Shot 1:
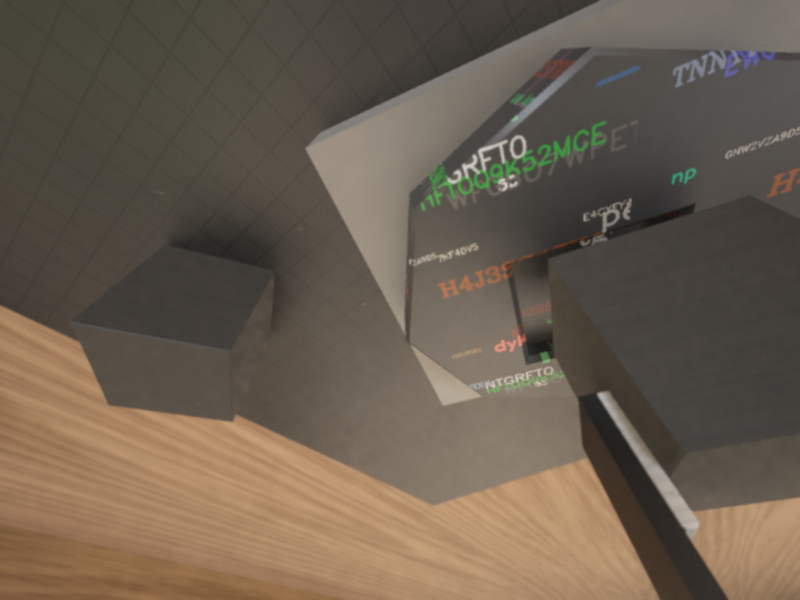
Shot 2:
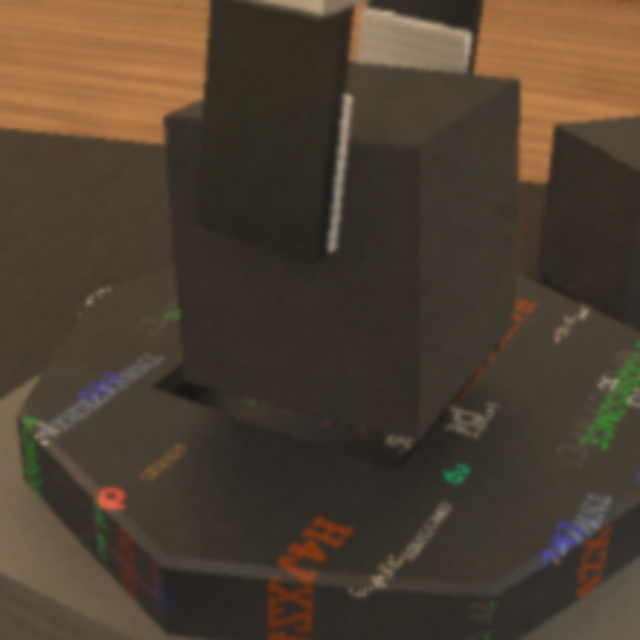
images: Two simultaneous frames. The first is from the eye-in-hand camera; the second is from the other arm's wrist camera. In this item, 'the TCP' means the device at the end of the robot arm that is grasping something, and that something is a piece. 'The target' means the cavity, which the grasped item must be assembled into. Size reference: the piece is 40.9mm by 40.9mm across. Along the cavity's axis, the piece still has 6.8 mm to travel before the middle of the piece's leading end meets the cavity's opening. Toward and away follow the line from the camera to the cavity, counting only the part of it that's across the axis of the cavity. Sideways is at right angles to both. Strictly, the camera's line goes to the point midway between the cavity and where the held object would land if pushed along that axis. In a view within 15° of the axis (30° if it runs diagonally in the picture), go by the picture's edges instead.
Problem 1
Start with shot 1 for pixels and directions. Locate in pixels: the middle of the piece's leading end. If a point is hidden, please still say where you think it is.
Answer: (629, 291)
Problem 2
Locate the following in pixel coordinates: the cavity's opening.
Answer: (594, 300)
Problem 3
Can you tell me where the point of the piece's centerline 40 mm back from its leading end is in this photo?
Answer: (770, 444)
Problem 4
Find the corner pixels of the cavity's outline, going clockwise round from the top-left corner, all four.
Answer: (513, 267), (685, 213), (661, 327), (530, 360)
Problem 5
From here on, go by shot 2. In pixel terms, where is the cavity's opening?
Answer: (334, 365)
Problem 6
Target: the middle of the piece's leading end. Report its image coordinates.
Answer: (356, 356)
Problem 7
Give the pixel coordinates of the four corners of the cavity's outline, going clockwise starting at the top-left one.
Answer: (166, 385), (289, 290), (488, 345), (391, 461)
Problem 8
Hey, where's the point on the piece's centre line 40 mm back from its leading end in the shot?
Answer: (350, 123)
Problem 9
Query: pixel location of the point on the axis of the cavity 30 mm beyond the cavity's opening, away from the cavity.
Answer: (341, 207)
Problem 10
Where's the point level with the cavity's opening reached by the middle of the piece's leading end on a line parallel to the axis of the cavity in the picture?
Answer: (354, 391)
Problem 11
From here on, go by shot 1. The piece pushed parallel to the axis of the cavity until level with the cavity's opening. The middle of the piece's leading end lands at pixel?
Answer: (615, 276)
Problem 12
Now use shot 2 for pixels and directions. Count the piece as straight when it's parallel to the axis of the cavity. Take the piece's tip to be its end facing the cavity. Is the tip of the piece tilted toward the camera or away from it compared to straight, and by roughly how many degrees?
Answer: Toward the camera, 2.1°
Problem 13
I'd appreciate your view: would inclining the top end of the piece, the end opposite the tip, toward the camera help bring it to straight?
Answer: Yes
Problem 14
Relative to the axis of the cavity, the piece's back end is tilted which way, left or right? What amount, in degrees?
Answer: Left, 4.0°
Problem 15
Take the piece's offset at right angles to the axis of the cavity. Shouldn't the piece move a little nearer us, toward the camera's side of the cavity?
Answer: No
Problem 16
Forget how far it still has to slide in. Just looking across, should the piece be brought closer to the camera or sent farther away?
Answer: farther away
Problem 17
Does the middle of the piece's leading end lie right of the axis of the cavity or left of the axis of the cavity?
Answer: Right
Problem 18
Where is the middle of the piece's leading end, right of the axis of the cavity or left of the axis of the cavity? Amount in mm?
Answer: Right, 3.7 mm
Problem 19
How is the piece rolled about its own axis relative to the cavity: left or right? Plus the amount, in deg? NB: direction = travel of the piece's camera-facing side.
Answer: 0.0°
